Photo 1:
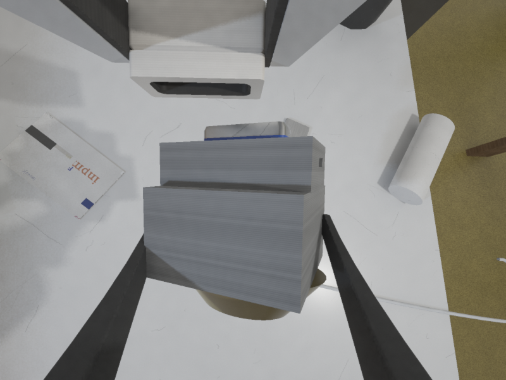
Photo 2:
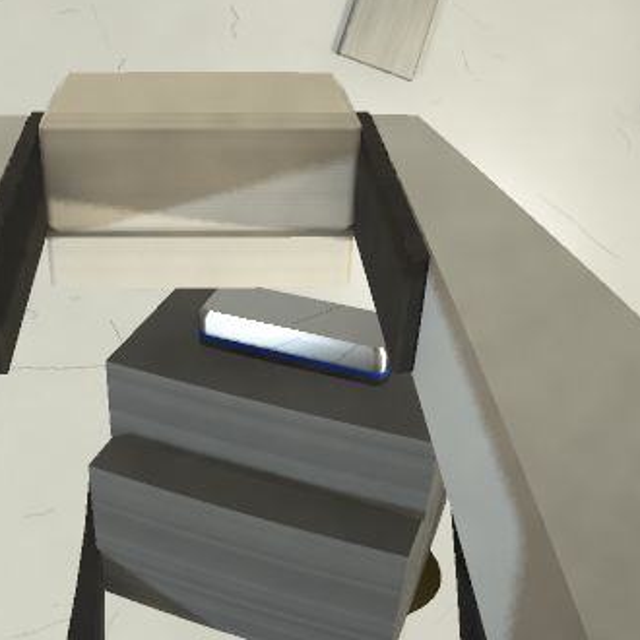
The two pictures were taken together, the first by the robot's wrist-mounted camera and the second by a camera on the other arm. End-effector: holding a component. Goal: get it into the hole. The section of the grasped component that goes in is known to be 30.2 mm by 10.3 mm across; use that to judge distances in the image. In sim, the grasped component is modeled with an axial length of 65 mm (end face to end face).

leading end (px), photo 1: (246, 126)
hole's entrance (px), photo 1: (202, 89)
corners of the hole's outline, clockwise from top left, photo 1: (150, 82), (248, 84), (247, 95), (162, 93)
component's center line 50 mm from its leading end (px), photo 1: (244, 264)
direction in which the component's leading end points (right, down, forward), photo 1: [0.01, -1.00, -0.08]
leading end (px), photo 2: (300, 313)
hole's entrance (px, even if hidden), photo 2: (200, 251)
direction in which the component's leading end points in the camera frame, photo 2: [0.01, -0.92, -0.39]
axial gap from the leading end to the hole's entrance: 12 mm
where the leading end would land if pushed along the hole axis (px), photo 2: (303, 244)
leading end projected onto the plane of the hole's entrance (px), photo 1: (246, 92)
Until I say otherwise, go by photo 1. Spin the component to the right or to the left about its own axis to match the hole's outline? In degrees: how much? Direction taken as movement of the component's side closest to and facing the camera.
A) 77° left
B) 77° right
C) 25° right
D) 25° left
C
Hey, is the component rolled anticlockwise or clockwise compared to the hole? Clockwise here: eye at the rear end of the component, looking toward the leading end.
anticlockwise
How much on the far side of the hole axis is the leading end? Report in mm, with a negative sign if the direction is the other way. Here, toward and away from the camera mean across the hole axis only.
1
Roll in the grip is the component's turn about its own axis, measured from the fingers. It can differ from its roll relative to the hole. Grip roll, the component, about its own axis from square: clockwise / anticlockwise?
anticlockwise
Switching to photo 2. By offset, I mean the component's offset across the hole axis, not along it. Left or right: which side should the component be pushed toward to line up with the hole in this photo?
left
